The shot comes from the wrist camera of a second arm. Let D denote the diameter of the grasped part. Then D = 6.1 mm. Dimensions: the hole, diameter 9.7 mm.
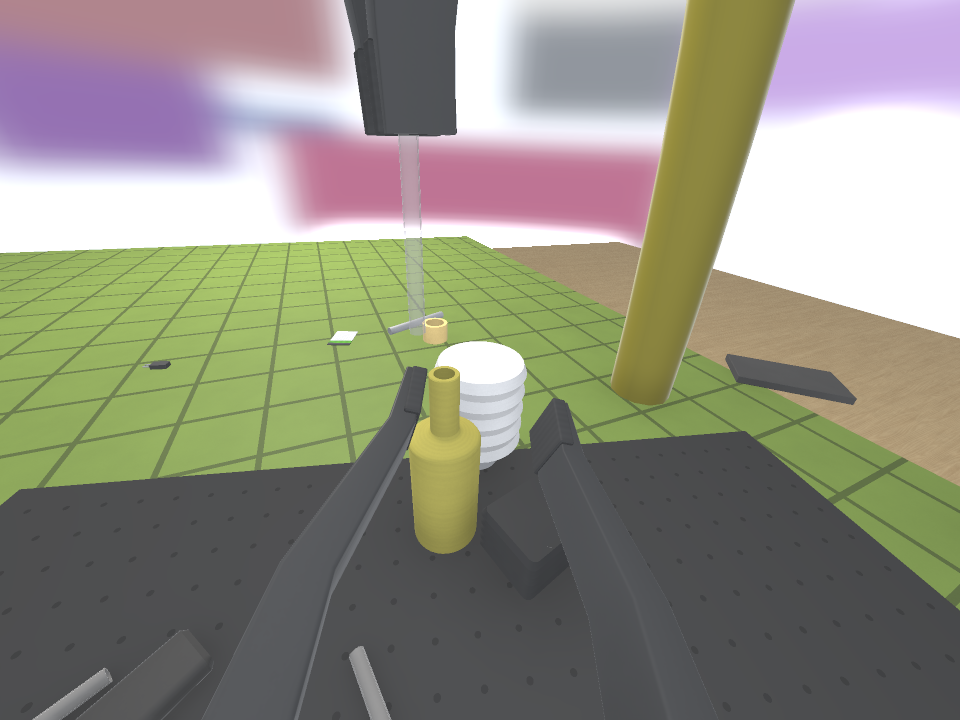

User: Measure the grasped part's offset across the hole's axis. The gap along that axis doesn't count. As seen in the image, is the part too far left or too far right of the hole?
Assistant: Too far left
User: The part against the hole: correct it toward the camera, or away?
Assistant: away
